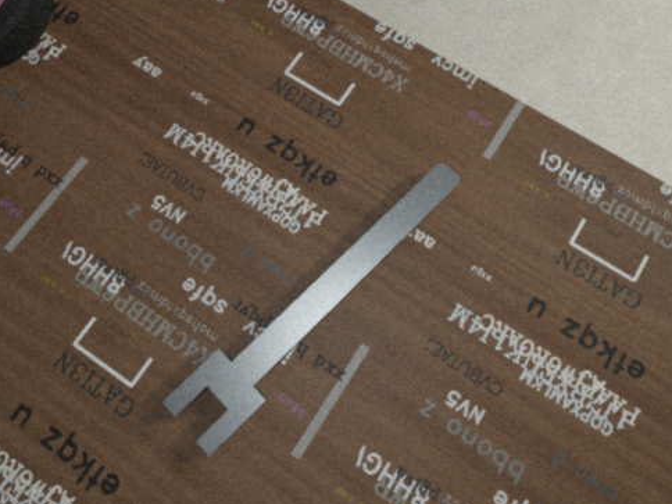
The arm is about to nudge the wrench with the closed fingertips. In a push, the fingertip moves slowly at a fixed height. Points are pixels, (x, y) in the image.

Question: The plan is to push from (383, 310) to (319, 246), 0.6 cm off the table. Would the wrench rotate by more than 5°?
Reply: Yes
